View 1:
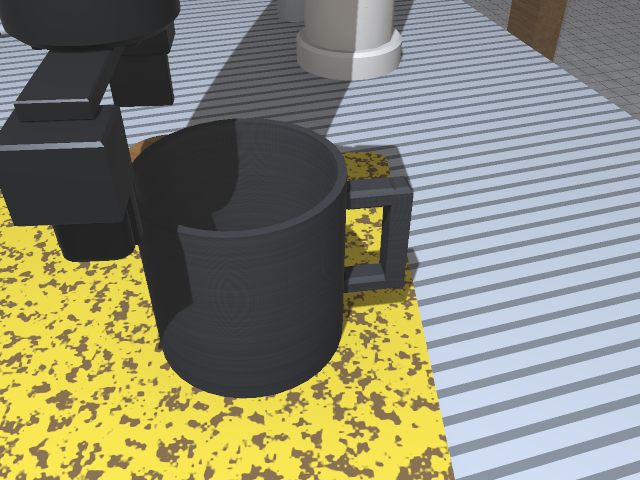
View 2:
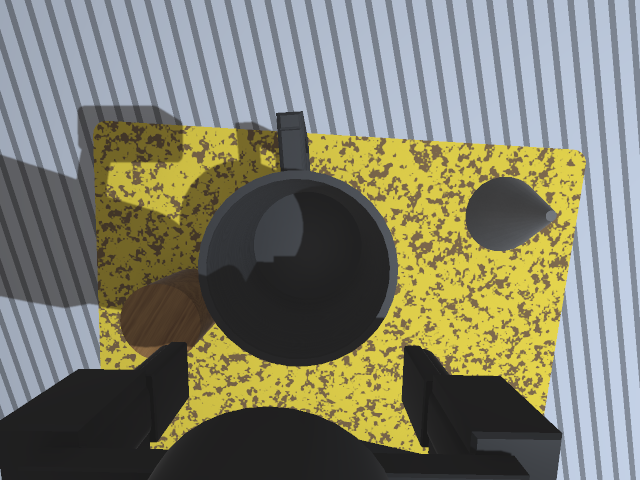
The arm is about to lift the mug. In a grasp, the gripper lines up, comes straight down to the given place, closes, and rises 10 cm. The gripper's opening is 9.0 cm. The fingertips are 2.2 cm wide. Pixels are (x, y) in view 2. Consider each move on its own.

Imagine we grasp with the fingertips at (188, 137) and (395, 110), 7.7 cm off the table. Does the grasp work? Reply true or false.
false

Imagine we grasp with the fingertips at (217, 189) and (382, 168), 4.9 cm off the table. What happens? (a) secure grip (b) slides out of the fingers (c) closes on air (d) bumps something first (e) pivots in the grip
a

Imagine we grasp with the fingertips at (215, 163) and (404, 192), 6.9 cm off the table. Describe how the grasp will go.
It's held firmly, and lifts cleanly.

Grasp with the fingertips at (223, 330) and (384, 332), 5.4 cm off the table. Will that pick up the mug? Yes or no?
No

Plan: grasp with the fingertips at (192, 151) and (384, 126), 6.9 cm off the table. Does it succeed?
Yes.

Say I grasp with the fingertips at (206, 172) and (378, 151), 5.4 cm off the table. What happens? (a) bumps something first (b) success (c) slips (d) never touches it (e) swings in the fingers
b
